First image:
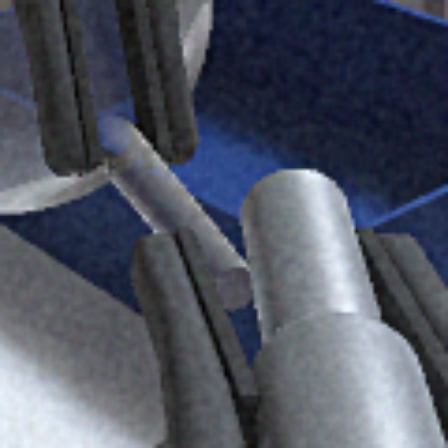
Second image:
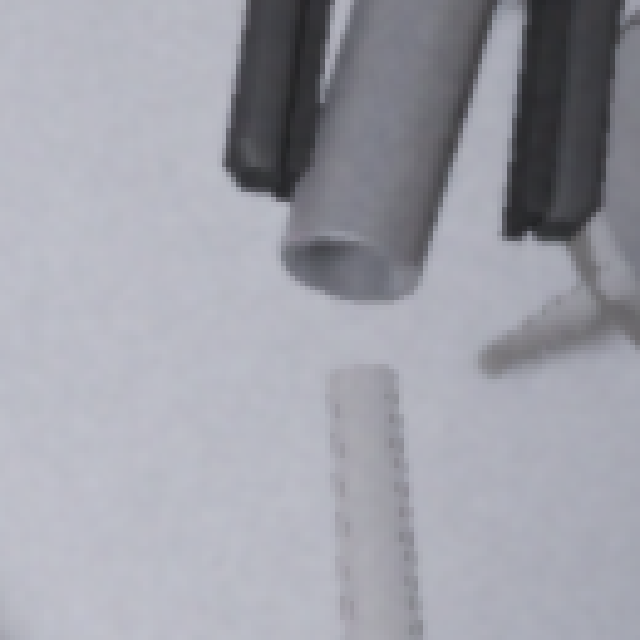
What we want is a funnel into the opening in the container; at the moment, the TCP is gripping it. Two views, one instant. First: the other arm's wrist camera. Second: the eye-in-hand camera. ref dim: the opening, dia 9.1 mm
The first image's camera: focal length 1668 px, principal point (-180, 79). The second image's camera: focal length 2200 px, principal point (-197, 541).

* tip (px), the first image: (234, 288)
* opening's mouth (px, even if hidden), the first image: (293, 213)
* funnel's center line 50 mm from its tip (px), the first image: (90, 114)
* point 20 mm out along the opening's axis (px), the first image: (275, 135)
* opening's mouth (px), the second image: (346, 271)
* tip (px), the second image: (360, 375)
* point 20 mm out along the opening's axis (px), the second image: (283, 490)
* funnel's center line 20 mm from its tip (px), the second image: (379, 598)
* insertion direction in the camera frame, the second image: [0.32, -0.91, 0.26]
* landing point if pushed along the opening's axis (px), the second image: (369, 343)
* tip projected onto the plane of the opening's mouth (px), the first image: (236, 302)
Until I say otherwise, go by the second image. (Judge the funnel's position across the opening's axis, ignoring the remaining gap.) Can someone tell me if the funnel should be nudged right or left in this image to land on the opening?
It should be nudged left.
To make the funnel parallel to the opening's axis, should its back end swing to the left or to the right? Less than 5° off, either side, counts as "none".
left
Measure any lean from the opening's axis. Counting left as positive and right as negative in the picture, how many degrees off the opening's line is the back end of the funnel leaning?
-19°
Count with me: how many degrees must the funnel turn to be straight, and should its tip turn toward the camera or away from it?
4 degrees, away from the camera.
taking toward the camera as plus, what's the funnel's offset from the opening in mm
-12.8 mm
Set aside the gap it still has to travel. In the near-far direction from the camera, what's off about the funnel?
It's too far from the camera.
